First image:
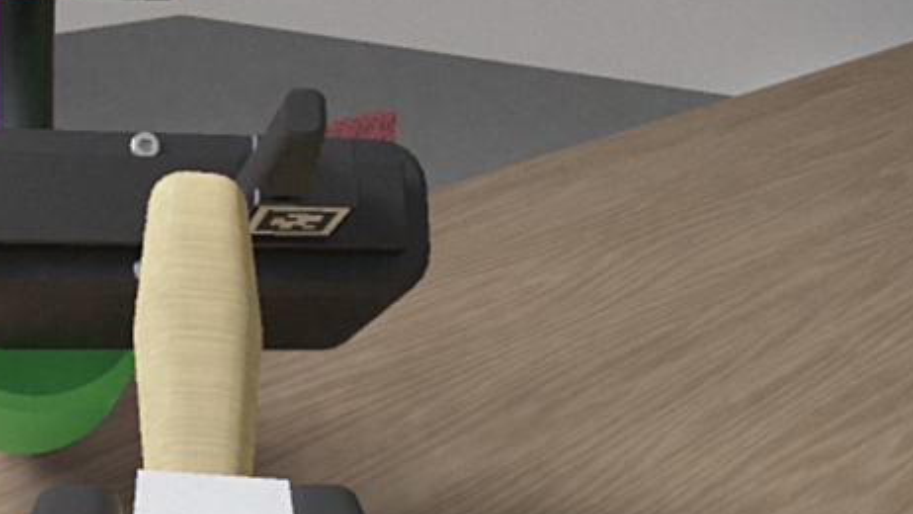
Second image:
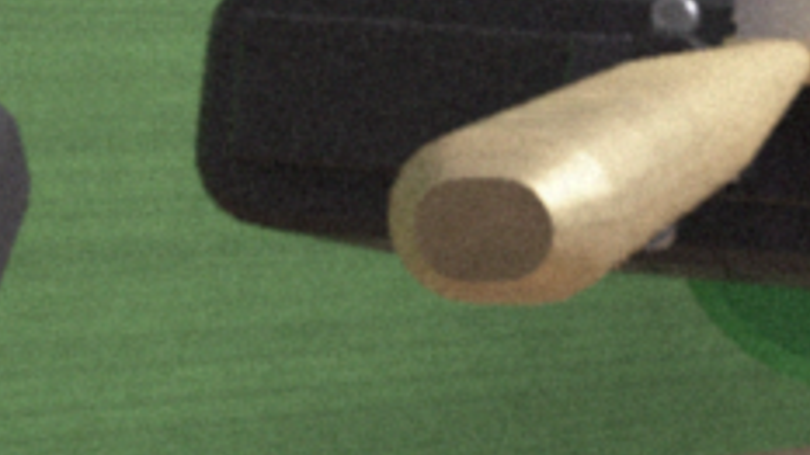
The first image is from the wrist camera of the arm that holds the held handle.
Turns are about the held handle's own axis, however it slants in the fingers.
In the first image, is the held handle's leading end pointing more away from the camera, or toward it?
Away
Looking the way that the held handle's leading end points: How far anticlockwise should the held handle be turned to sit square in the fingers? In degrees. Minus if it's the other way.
+4.6
